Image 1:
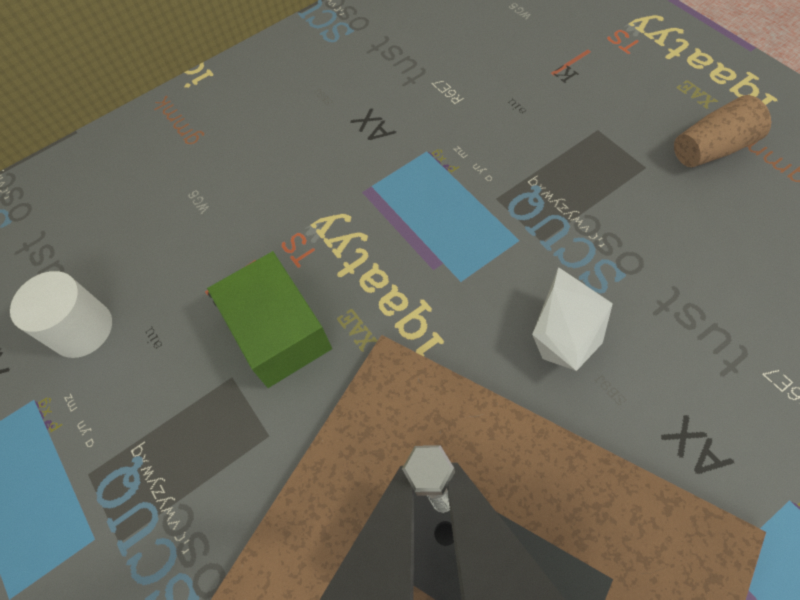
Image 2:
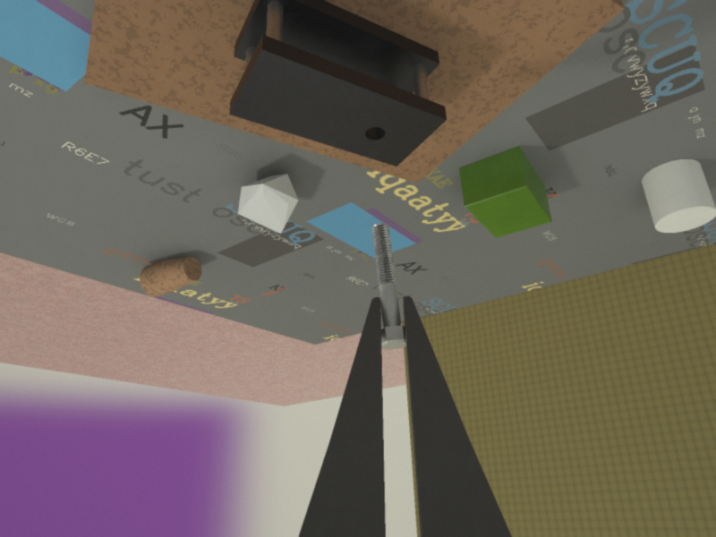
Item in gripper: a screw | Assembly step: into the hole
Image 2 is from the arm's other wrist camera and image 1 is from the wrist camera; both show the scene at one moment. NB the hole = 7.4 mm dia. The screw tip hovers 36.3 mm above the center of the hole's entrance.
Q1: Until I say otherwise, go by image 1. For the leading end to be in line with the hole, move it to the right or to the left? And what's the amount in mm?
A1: right, 0.1 mm
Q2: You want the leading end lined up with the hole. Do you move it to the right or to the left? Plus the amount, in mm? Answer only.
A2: right, 0.1 mm
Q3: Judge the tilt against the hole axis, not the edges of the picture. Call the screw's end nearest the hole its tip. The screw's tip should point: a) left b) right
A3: a
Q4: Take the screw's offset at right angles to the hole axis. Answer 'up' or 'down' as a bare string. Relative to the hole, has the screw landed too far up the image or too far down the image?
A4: up
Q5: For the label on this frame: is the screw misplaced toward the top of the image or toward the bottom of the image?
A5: Top
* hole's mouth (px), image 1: (445, 533)
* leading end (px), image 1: (442, 501)
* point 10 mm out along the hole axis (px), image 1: (445, 529)
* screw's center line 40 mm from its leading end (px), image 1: (428, 470)
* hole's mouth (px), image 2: (375, 133)
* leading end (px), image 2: (380, 226)
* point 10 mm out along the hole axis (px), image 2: (376, 156)
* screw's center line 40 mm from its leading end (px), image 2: (393, 338)
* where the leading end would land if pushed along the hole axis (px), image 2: (375, 140)
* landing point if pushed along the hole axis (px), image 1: (444, 519)
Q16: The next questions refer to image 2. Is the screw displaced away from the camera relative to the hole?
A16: Yes
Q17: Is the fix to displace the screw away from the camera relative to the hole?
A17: No
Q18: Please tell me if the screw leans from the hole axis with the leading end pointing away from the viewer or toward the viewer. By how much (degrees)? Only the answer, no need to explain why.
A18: 0 degrees
